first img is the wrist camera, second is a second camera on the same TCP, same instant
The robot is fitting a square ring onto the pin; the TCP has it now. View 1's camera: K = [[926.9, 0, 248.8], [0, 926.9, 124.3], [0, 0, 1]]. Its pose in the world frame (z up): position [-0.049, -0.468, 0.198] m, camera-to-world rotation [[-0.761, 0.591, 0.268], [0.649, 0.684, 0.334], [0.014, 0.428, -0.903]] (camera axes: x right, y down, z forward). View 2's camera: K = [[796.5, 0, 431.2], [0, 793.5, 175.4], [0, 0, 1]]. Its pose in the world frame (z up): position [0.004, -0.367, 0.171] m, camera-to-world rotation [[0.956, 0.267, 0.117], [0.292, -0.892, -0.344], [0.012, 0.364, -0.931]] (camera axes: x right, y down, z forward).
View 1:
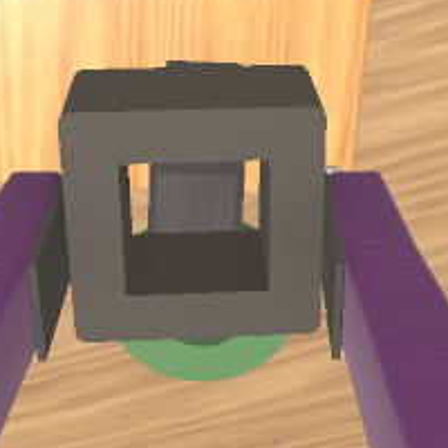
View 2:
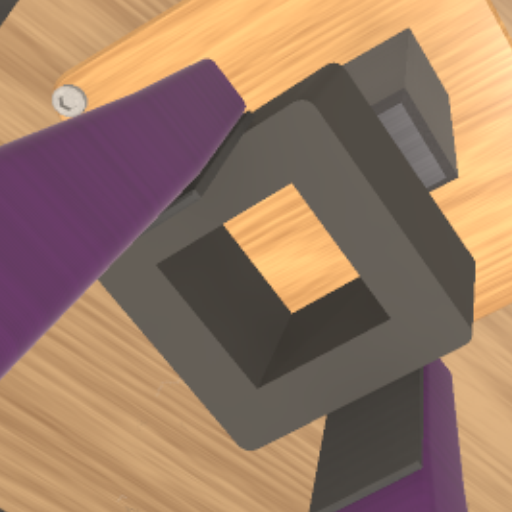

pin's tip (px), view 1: (195, 209)
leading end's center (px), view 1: (194, 174)
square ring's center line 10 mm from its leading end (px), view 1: (195, 201)
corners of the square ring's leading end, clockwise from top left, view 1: (72, 69), (309, 63), (304, 268), (88, 276)
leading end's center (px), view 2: (307, 227)
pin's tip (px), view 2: (384, 162)
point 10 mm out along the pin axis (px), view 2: (381, 186)
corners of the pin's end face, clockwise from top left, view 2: (322, 146), (401, 102), (446, 177), (369, 218)
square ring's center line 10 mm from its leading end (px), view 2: (291, 258)
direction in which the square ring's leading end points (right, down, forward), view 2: [0.07, -0.35, 0.93]
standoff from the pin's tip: 10.2 mm
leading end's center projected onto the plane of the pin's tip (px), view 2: (316, 199)
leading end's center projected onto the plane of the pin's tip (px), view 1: (196, 145)
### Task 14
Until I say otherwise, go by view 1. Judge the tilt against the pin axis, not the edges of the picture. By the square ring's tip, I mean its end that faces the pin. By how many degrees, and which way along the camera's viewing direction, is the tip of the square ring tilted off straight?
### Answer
4.1° away from the camera
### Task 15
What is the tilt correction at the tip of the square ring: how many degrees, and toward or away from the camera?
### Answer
4.1° toward the camera
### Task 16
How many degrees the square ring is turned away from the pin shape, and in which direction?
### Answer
3.1° counterclockwise
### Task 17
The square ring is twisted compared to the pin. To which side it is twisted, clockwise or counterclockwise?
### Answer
Counterclockwise
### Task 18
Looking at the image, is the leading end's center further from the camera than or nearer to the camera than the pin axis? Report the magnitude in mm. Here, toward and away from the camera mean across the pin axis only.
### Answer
12.6 mm nearer
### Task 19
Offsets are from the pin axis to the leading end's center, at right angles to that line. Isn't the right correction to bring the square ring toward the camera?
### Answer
No
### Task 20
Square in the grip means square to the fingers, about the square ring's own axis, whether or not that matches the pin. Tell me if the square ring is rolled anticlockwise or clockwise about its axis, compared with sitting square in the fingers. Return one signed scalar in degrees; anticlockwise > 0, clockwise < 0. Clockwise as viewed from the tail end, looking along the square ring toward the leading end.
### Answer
0.1
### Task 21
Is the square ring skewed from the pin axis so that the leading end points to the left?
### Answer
yes
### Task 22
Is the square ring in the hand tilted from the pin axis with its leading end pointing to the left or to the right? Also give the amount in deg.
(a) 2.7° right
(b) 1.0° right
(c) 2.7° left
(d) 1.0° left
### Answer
c
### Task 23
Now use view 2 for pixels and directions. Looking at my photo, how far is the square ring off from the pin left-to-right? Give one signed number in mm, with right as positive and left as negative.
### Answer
-9.1 mm
